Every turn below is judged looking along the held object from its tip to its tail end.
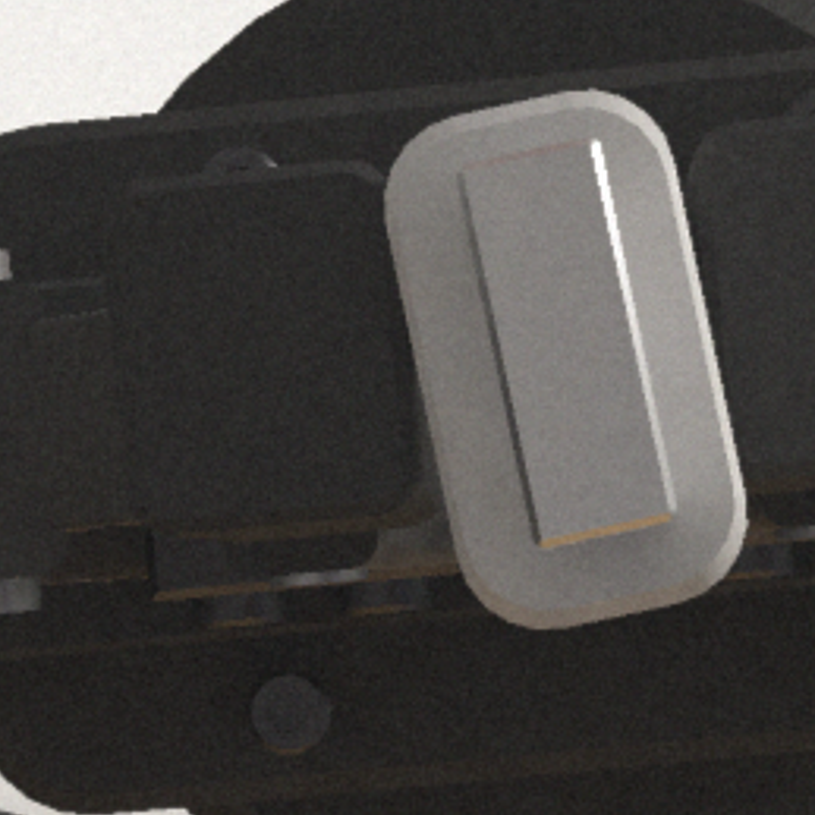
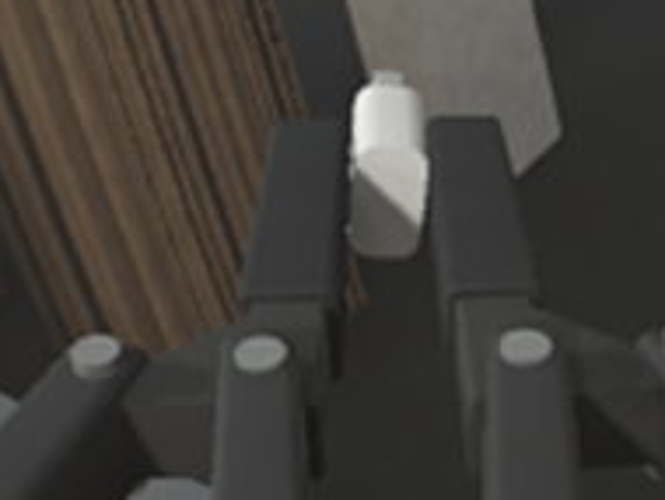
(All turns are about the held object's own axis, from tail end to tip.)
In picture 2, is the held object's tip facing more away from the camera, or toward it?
away
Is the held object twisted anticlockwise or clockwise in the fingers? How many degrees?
7° anticlockwise
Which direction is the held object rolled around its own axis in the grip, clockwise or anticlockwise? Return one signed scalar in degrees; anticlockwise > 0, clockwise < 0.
7
